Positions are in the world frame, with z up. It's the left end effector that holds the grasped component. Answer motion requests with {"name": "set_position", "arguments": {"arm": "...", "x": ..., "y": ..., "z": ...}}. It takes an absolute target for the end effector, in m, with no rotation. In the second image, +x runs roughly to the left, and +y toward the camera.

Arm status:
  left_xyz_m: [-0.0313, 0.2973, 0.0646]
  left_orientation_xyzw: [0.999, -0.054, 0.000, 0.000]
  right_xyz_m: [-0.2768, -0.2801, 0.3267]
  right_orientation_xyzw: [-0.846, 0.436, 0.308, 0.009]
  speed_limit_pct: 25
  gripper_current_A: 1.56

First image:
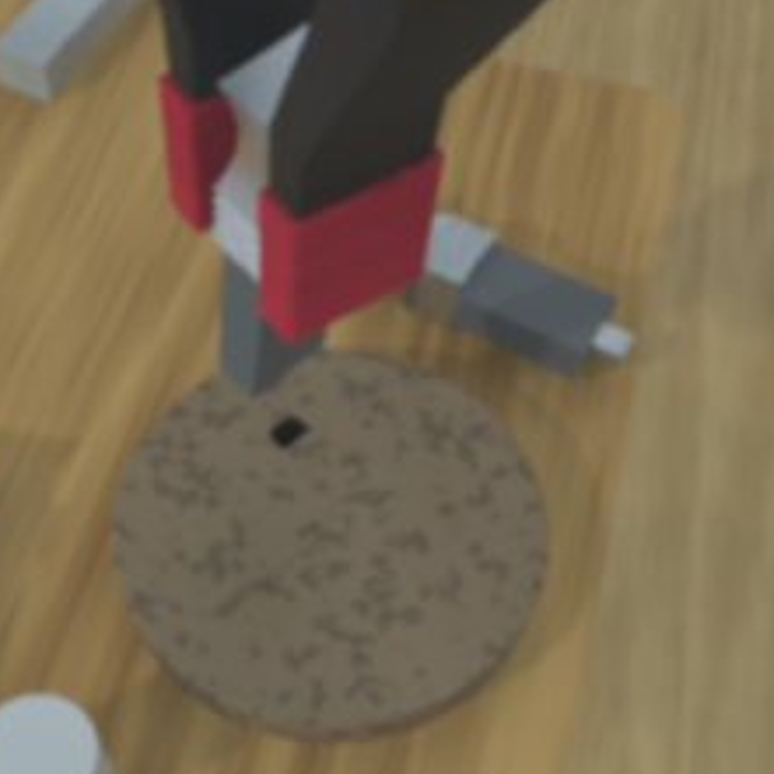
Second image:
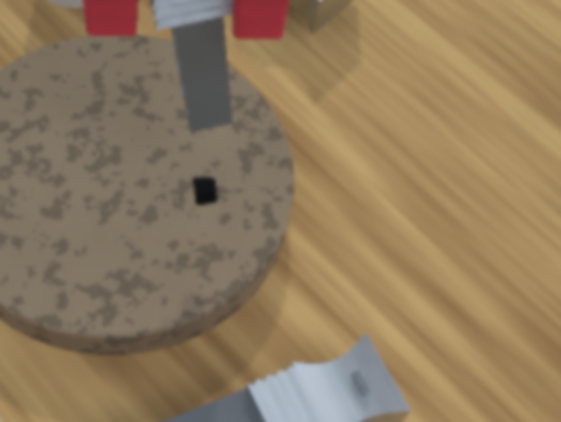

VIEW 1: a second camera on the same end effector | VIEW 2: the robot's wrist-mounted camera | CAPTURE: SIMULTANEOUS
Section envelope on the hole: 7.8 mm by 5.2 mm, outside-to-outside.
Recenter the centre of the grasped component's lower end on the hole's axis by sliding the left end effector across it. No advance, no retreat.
{"name": "set_position", "arguments": {"arm": "left", "x": -0.0314, "y": 0.3023, "z": 0.0646}}

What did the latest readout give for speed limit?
25%

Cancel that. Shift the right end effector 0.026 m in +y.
{"name": "set_position", "arguments": {"arm": "right", "x": -0.2768, "y": -0.2541, "z": 0.3267}}
